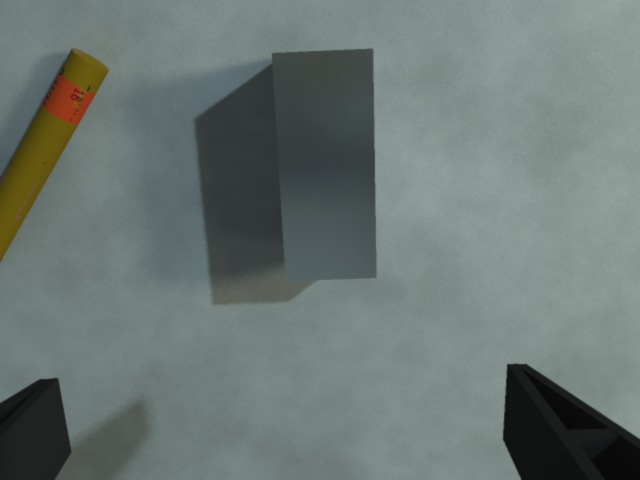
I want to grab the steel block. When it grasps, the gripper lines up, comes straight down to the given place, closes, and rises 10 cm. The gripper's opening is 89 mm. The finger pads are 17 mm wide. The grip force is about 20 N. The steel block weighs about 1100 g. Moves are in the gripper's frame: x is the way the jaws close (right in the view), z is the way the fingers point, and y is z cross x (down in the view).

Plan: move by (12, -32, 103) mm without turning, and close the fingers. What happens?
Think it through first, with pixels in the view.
Open fingertips: (205, 172) and (454, 163)
Their height above the table: 51 mm
Way in: clear.
Between the pads: nothing. They close 3 mm short of it.
Answer: The fingers miss it, and close on air.
